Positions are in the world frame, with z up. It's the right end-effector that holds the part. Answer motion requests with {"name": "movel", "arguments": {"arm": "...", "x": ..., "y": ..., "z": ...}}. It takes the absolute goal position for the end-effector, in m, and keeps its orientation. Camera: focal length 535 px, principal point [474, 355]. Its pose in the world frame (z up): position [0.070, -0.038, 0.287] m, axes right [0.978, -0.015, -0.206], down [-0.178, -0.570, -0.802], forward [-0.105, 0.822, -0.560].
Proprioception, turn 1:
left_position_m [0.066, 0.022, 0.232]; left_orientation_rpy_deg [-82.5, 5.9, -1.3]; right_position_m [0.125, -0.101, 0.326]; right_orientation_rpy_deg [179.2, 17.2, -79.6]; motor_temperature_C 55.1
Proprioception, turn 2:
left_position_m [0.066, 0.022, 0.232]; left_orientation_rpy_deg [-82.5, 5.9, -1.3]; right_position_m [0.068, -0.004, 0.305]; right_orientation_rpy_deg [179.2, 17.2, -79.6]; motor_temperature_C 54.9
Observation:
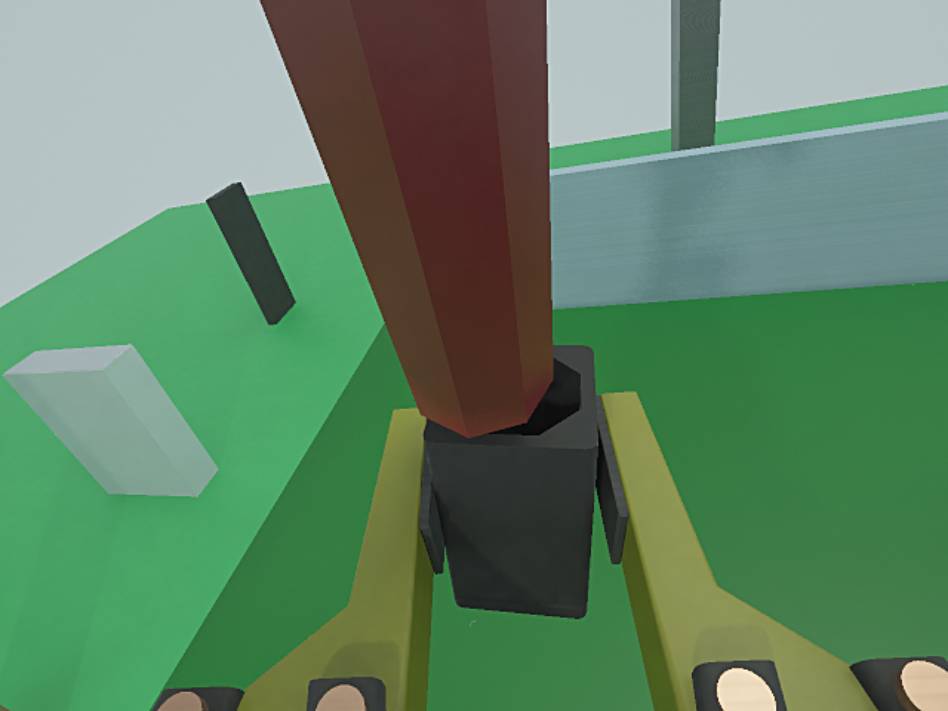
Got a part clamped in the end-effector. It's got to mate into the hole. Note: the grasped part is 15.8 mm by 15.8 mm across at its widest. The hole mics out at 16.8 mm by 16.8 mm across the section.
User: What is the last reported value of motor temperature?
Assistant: 54.9 C
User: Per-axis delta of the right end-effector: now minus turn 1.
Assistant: [-0.057, 0.097, -0.021]
